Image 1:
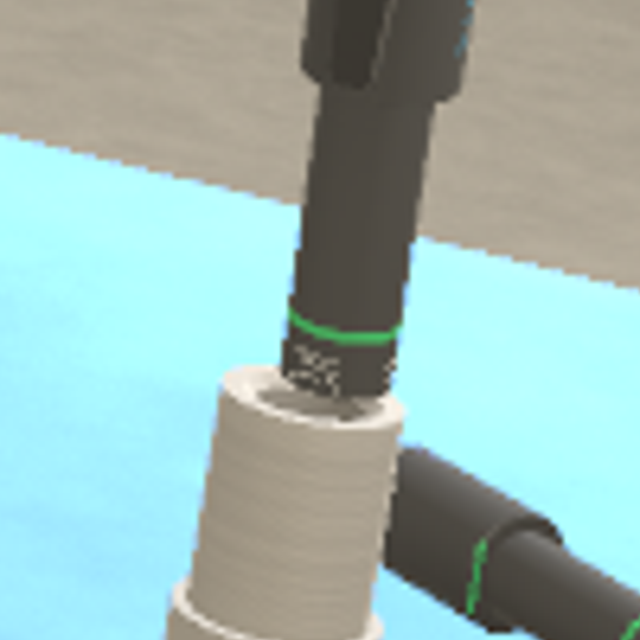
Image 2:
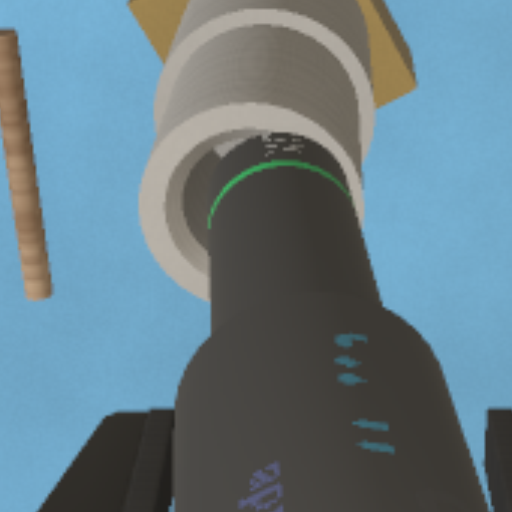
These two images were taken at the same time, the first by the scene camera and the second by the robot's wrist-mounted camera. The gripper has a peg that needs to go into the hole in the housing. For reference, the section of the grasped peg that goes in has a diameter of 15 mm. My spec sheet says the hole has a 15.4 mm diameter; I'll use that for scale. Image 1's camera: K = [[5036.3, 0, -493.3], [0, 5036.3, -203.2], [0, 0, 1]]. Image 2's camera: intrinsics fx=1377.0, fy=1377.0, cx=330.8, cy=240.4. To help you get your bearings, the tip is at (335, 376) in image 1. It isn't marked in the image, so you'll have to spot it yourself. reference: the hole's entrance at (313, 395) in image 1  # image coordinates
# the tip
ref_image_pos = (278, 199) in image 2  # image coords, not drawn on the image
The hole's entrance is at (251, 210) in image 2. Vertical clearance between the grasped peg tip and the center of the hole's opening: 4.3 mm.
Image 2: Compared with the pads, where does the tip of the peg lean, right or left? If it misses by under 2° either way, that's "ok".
left
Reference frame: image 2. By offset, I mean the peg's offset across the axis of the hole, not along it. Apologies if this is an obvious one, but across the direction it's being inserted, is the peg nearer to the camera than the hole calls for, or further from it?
nearer
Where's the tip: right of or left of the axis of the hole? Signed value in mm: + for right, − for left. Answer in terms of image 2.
2.7
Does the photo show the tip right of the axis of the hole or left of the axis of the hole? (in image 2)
right
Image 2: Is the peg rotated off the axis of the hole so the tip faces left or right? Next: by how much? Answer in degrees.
left, 5.5°
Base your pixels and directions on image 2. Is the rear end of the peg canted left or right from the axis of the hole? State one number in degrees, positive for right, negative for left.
5.5
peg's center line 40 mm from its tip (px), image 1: (377, 94)
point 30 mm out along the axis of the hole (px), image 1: (349, 180)
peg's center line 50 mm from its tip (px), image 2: (320, 468)
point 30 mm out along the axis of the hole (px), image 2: (233, 342)
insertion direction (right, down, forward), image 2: [0.00, -0.41, 0.91]
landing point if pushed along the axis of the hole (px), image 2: (279, 184)
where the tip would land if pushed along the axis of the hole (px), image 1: (330, 407)
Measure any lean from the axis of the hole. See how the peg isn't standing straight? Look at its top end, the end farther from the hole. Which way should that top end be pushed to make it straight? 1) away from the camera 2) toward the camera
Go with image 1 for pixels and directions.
1
